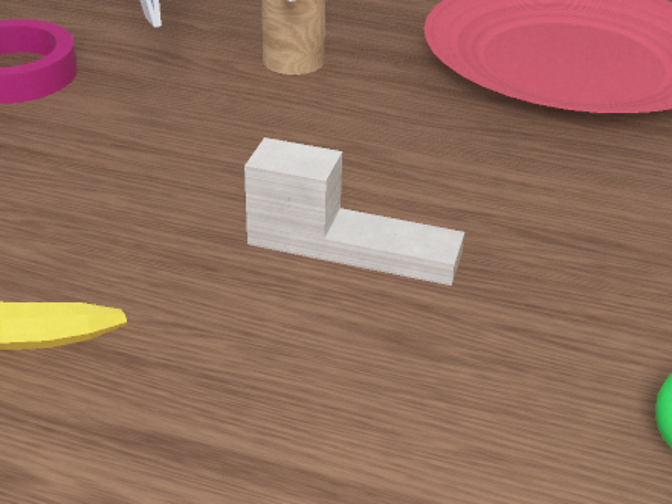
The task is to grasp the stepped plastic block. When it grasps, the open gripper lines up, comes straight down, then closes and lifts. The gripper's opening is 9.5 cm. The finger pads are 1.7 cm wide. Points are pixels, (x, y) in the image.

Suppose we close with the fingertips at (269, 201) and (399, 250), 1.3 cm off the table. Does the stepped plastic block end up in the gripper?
No
